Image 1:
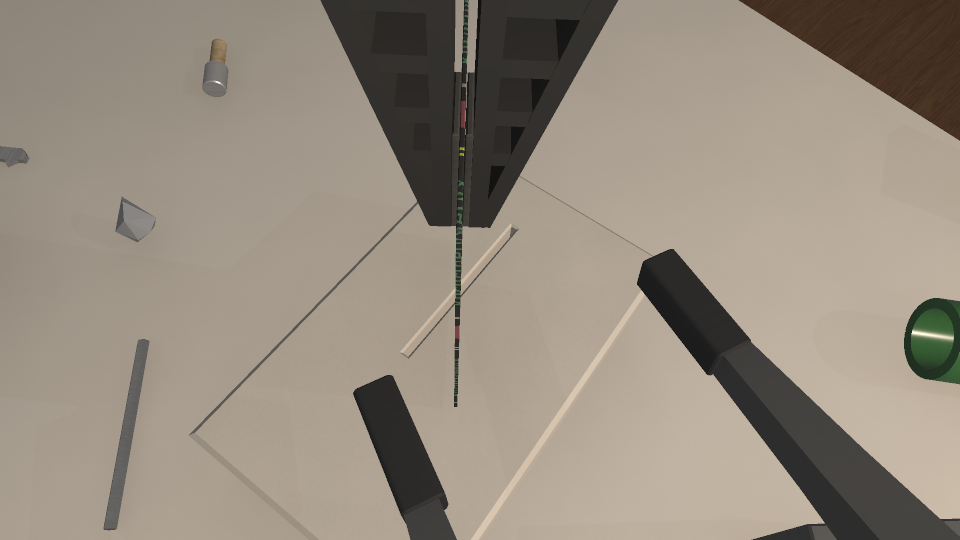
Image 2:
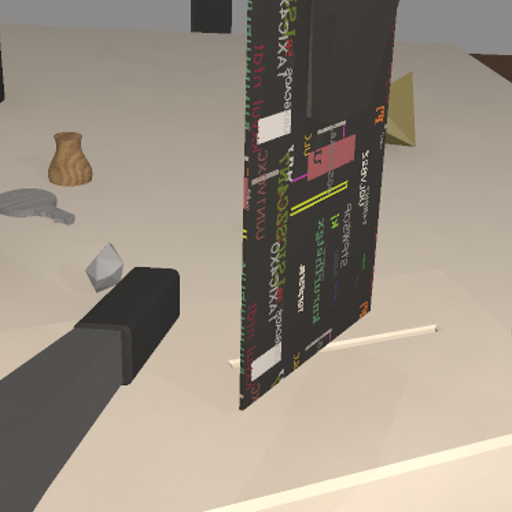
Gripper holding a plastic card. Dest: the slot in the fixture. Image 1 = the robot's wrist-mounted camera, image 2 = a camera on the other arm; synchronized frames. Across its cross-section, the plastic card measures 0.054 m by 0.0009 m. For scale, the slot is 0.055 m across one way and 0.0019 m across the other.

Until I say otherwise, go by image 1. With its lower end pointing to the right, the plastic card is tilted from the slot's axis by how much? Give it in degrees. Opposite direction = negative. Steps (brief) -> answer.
Lower end at x=458, y=317
50 mm back along its center line: x=460, y=219
If it were straight, that would be at x=463, y=221
The difference has a component of 2.8 px to the left
At about 4.49 px/mm, that's 2.8 / 4.49 = 0.6 mm
Its top leans asin(0.6 / 50) = 1° that way, so its lower end points to the right
So: 1
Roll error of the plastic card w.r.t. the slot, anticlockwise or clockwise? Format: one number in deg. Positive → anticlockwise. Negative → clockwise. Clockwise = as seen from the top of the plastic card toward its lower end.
35
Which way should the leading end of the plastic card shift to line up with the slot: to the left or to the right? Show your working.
Lower end at x=458, y=317, slot at x=463, y=286
Gap along the axis ≈ 2.3 mm
Pushed straight in, it lands at x=458, y=320
Its miss has a component of 3.0 px to the left
Scale that way ≈ 3.34 px/mm
Offset = 3.0 / 3.34 = 0.9 mm
So: Right
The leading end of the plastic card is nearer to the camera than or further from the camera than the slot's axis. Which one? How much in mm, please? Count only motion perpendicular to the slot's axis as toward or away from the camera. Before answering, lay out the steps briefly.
Image 1: lower end at x=458, y=317, slot at x=463, y=286
Image 2: lower end at x=312, y=355, slot at x=340, y=344
Let g be the gap along the axis, d the offset away from image 1's camera, and s the offset to the right in image 1
s ≈ -0.9 mm
In image 1 it looks -9.0 mm out along the axis: 0.47 g + 0.88 d = -9.0
In image 2 it looks -3.0 mm out along the axis: 0.85 g + 0.45 d - 0.27 s = -3.0
Solving: g = 2.2 mm, d = -11.4 mm
So: Nearer, 11.4 mm
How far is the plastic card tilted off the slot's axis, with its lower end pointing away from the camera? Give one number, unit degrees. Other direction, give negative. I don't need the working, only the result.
0
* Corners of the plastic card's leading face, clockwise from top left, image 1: x=459, y=243, x=462, y=243, x=457, y=402, x=454, y=402
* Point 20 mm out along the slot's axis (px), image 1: x=465, y=252
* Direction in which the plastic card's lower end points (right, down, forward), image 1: [-0.04, 0.49, 0.87]
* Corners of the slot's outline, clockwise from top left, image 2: x=233, y=361, x=434, y=326, x=437, y=329, x=235, y=365
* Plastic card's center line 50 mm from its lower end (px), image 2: x=324, y=153
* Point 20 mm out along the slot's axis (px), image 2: x=346, y=272
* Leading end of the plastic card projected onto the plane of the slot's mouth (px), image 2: x=311, y=363
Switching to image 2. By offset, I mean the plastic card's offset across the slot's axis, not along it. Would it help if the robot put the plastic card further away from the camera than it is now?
Yes
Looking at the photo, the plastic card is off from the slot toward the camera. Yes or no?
Yes
